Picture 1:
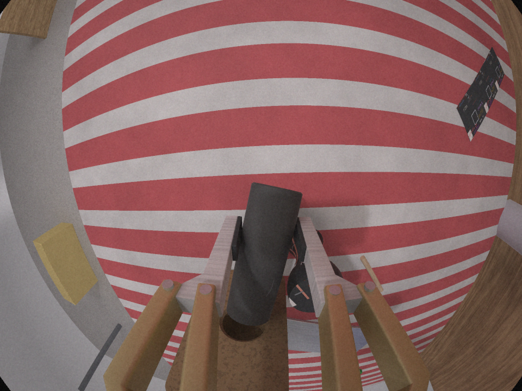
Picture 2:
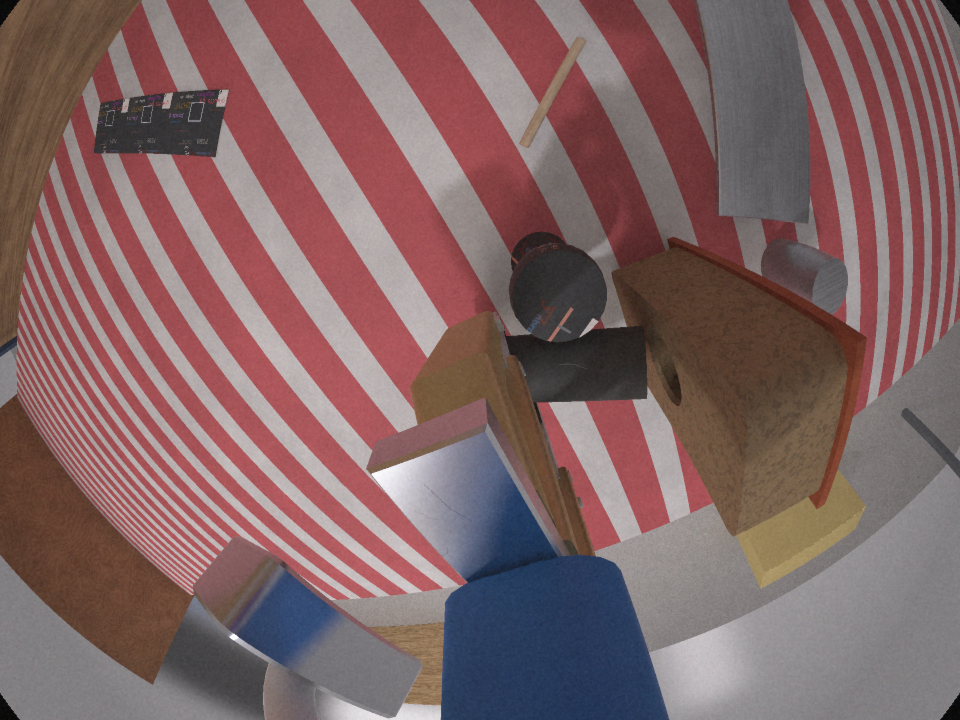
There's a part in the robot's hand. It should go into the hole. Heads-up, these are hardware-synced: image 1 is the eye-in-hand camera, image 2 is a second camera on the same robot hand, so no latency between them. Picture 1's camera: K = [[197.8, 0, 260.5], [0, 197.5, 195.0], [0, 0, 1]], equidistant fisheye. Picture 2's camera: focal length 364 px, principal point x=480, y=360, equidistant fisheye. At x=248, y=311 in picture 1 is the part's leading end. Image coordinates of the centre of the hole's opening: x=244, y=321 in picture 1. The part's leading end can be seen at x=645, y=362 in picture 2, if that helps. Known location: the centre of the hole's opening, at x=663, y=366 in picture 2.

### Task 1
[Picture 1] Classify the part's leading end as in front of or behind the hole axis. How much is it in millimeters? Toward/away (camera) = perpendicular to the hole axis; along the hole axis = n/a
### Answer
Behind, 4 mm
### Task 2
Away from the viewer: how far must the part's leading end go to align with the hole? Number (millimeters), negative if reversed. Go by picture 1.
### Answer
-4
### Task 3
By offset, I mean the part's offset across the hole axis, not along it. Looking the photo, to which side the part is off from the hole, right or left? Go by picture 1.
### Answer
Right
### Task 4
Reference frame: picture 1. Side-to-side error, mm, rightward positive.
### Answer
3 mm
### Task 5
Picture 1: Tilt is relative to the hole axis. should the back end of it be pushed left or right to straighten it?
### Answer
left
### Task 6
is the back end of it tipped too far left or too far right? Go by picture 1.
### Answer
right
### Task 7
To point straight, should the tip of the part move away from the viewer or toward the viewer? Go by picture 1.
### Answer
away
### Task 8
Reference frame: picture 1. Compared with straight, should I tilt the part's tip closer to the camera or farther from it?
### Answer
Farther from the camera.
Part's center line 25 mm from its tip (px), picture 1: x=256, y=280
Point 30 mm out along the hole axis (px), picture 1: x=242, y=292
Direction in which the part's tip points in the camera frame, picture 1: [-0.21, 0.98, 0.04]
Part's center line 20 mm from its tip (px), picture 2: x=597, y=364
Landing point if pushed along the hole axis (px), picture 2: x=659, y=356
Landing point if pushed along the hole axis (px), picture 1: x=248, y=316
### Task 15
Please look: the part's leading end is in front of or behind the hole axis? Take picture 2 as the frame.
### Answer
Behind
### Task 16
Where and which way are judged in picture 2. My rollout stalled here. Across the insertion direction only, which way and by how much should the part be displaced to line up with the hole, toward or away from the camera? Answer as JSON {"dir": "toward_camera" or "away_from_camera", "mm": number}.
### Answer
{"dir": "toward_camera", "mm": 2}
